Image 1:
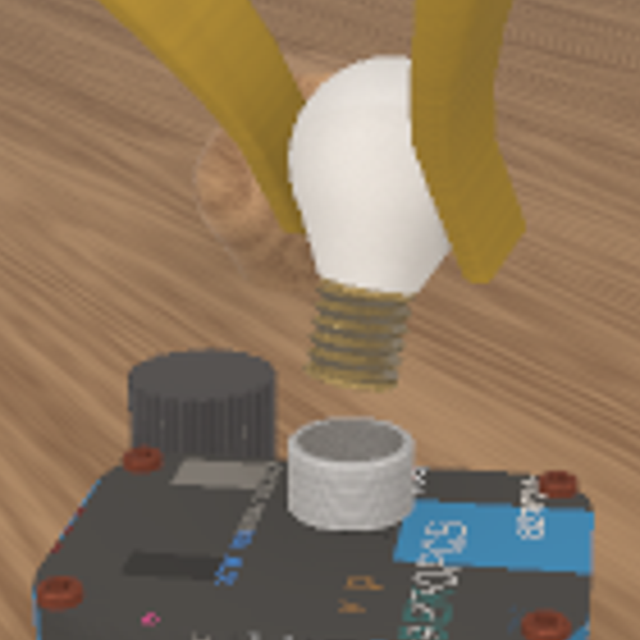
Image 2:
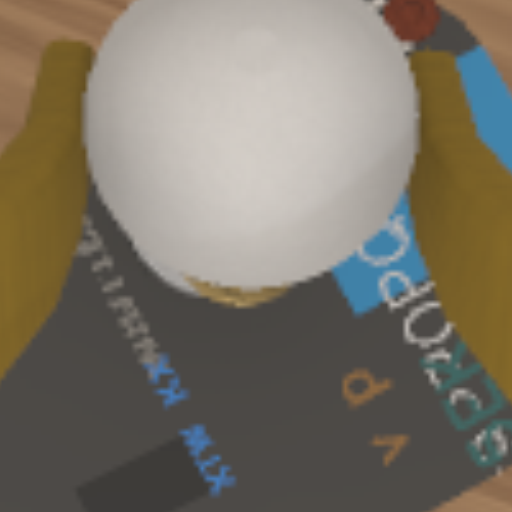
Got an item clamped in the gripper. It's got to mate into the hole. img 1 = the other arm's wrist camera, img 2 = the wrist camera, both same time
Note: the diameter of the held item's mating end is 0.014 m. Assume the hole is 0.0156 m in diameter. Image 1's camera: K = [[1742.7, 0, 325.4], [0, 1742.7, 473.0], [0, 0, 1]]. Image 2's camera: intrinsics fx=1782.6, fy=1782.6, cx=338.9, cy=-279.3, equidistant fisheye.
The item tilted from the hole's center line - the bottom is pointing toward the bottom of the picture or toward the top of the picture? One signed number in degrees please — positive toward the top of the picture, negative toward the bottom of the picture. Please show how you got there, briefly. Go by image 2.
Bottom at [241, 241]
30 mm back along its center line: [250, 124]
If it were straight, that would be at [234, 210]
The difference has a component of 87.7 px toward the top of the picture
At about 11.95 px/mm, that's 87.7 / 11.95 = 7.3 mm
Its top leans asin(7.3 / 30) = 14° that way, so its bottom points toward the bottom of the picture
Answer: -14
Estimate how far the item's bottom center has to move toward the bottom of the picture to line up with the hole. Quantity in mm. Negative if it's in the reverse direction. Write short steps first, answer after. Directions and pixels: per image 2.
Bottom at [241, 241], hole at [211, 205]
Gap along the axis ≈ 11.7 mm
Pushed straight in, it lands at [243, 250]
Its miss has a component of 45.0 px toward the bottom of the picture
Scale that way ≈ 9.4 px/mm
Offset = 45.0 / 9.4 = 4.8 mm
Answer: -4.8
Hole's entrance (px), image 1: [350, 440]
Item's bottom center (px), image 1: [349, 380]
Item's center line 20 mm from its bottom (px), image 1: [376, 239]
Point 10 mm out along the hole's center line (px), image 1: [350, 376]
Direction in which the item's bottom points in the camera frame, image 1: [-0.18, 0.95, 0.25]
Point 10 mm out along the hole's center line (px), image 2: [207, 195]
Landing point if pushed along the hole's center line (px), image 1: [349, 456]
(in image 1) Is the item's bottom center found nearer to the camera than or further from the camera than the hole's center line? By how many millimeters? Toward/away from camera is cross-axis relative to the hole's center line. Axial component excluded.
Nearer, 5.9 mm
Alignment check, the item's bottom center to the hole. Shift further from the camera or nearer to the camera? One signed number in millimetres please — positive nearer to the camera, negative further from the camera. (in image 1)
-5.9
